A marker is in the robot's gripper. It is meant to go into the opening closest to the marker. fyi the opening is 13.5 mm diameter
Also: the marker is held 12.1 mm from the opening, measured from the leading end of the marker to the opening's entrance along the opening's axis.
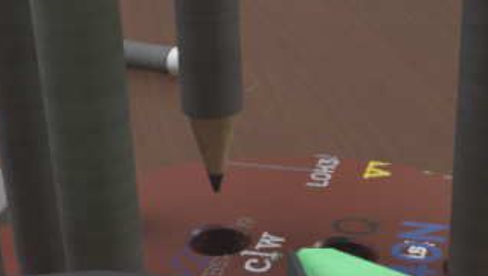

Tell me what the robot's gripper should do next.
It's lined up and straight, so slide it straight in.
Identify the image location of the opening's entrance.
[219, 239]
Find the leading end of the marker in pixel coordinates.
[216, 191]
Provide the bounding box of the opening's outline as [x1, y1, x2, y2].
[189, 225, 249, 254]
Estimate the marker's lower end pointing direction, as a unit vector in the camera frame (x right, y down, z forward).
[0.08, 0.90, 0.44]
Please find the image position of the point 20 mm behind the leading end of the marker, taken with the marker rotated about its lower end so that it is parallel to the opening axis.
[211, 105]
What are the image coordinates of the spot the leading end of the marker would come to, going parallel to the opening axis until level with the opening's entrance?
[219, 239]
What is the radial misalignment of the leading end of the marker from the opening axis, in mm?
0.1
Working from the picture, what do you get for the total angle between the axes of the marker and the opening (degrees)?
0
